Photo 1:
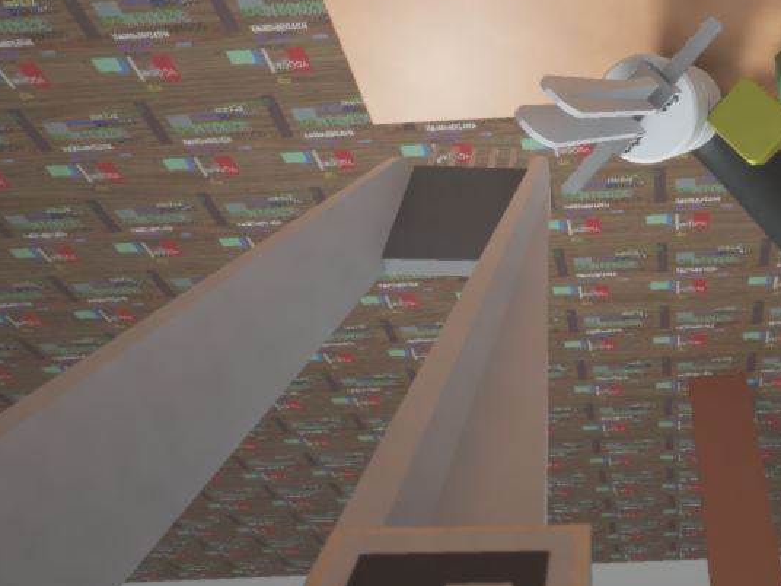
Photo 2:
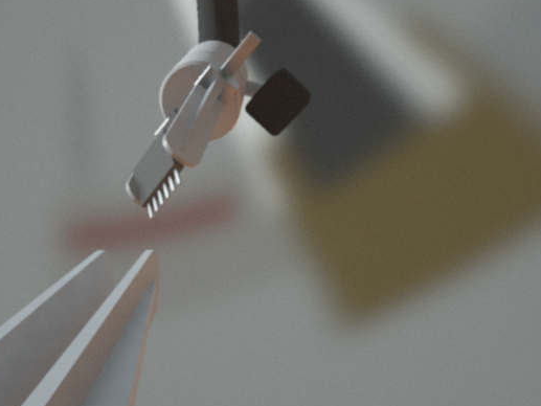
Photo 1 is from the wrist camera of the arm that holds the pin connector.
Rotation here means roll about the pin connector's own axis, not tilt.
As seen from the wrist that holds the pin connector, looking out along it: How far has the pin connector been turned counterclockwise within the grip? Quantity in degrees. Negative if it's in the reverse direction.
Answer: -3
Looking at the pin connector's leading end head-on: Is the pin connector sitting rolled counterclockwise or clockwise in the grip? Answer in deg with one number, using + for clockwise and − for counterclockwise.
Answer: -3
